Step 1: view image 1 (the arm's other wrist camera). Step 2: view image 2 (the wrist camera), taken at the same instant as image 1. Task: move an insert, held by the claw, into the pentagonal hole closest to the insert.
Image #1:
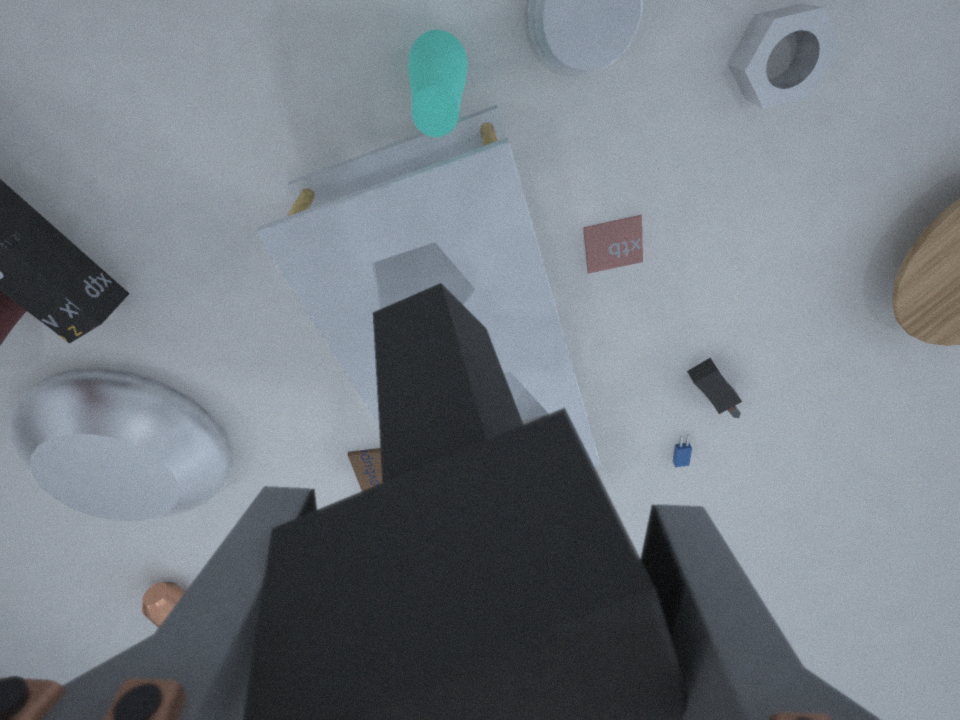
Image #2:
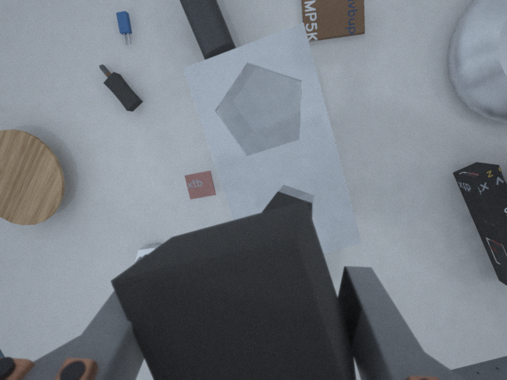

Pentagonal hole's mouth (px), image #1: [420, 291]
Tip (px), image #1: [427, 336]
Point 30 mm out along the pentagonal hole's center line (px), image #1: [417, 344]
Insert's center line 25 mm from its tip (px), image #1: [438, 388]
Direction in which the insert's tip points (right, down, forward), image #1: [-0.19, -0.57, 0.80]
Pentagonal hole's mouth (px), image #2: [291, 209]
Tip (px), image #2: [287, 219]
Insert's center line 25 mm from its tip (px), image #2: [280, 234]
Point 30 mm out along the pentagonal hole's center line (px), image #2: [292, 223]
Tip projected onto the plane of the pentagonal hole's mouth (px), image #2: [287, 208]
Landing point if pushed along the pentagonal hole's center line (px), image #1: [429, 292]
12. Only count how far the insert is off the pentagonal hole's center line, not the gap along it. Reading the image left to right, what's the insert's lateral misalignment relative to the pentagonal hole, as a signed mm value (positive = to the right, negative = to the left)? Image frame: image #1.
+3 mm
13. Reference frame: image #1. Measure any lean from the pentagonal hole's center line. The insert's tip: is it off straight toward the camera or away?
Away, by 3°.
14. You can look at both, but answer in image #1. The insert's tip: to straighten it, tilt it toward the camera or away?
Toward, by 3°.
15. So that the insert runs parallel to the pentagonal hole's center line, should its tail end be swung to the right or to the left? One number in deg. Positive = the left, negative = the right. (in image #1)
8
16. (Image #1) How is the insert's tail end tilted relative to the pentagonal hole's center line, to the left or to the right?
Right
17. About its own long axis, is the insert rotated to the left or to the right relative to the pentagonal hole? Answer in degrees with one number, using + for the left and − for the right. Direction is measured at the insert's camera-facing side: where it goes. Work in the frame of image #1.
2
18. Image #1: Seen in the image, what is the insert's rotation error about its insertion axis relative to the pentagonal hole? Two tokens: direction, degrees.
anticlockwise 2
